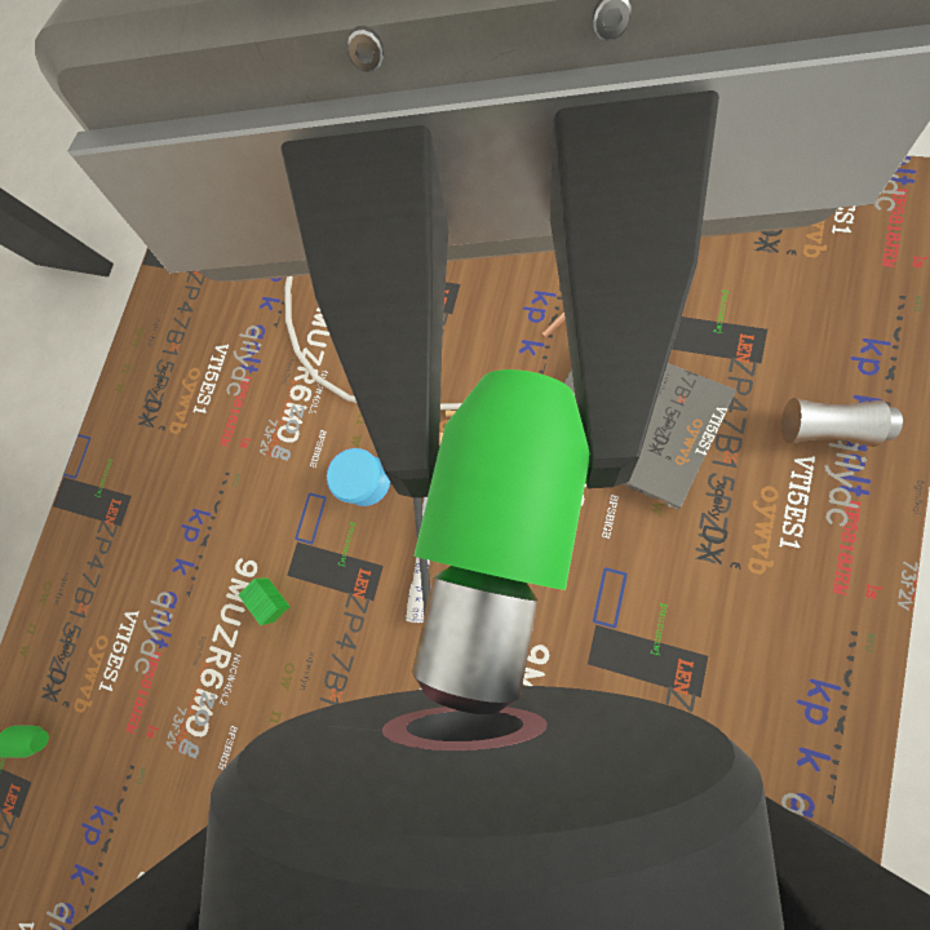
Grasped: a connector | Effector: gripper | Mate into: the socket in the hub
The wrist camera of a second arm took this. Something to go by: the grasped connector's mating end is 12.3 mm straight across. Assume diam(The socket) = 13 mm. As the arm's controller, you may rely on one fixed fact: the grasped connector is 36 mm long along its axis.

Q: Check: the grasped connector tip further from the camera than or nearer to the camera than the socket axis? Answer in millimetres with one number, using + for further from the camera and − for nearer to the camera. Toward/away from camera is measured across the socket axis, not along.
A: -1.5

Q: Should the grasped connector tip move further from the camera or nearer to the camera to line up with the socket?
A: further

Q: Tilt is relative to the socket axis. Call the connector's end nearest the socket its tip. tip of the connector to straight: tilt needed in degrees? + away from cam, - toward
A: -4°

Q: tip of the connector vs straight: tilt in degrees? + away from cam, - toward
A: +4°
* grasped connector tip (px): [462, 699]
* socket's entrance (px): [465, 724]
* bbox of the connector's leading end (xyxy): [424, 686, 500, 714]
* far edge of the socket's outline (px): [464, 710]
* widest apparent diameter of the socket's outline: 117 px
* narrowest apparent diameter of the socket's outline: 31 px
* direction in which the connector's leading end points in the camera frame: [-0.21, 0.96, -0.17]
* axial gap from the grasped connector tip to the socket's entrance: 2.9 mm
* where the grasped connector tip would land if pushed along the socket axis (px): [462, 728]
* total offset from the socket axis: 1.5 mm
